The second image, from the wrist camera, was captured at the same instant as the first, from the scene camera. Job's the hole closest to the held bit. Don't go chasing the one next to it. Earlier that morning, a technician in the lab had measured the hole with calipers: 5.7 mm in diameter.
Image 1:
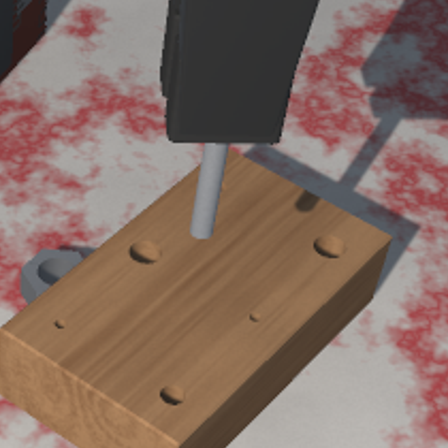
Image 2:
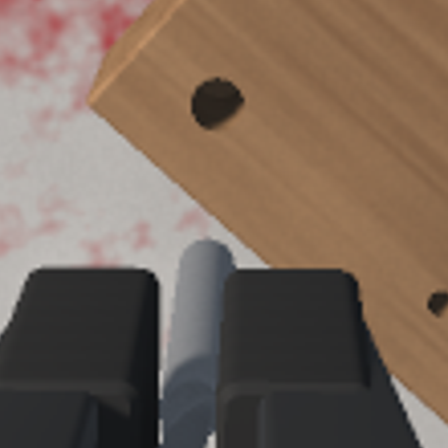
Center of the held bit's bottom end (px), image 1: [201, 233]
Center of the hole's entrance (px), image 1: [173, 395]
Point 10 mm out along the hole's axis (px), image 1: [178, 364]
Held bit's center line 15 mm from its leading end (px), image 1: [211, 172]
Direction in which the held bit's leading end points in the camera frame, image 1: [-0.04, 0.62, 0.78]
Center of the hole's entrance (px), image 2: [217, 104]
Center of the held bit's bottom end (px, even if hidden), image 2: [207, 265]
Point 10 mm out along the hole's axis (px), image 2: [214, 131]
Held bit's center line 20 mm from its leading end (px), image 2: [197, 373]
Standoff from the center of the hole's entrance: 47 mm
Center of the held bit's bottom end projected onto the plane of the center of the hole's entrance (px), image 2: [222, 104]
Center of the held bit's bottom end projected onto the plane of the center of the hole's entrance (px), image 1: [172, 393]

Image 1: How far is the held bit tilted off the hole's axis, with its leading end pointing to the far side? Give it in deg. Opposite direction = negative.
0

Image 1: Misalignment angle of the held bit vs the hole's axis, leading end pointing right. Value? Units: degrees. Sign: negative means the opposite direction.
0
